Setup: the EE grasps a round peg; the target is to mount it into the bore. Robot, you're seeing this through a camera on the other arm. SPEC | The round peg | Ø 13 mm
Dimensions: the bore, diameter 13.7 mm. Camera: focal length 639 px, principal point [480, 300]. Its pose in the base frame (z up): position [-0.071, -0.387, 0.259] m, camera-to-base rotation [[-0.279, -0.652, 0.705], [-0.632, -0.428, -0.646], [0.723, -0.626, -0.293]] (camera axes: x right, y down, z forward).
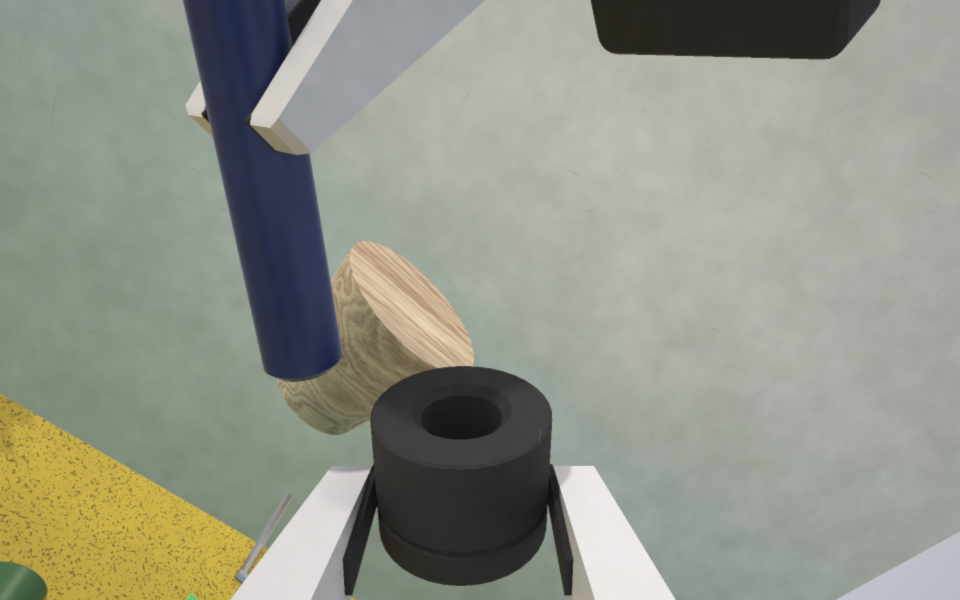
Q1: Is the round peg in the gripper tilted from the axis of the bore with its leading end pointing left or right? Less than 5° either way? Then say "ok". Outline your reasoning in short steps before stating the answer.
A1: Leading end at [304, 366]
50 mm back along its center line: [243, 48]
If it were straight, that would be at [264, 47]
The difference has a component of 22.6 px left
At about 7.55 px/mm, that's 22.6 / 7.55 = 3.0 mm
Its back end leans asin(3.0 / 50) = 3° that way, so its leading end points right
=> ok

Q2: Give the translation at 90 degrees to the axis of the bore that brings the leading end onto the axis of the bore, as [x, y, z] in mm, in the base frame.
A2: [-10.6, -15.2, 19.2]

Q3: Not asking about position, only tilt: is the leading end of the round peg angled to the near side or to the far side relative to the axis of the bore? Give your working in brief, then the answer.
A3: If it were straight, the round peg would be seen about 62° from end-on
It's seen about 64° from end-on
Its back end leans 64 - 62 = 2° to the far side, so its leading end points to the near side
=> near side

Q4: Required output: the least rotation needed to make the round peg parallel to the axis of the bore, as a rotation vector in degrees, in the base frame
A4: [3, -2, 1]

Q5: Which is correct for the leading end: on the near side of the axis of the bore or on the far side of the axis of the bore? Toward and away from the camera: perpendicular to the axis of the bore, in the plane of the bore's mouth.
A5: far side

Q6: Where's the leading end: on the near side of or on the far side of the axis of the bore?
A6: far side

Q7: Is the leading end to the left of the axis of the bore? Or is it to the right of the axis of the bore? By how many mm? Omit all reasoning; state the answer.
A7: 25.4 mm left
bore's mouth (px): [461, 409]
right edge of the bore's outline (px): [501, 405]
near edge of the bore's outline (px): [468, 433]
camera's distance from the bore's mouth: 10.8 cm
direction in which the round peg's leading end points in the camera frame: [0.06, 0.92, 0.38]
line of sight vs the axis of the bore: 57°
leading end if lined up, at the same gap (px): [461, 377]
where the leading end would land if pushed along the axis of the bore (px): [308, 398]
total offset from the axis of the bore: 26.7 mm
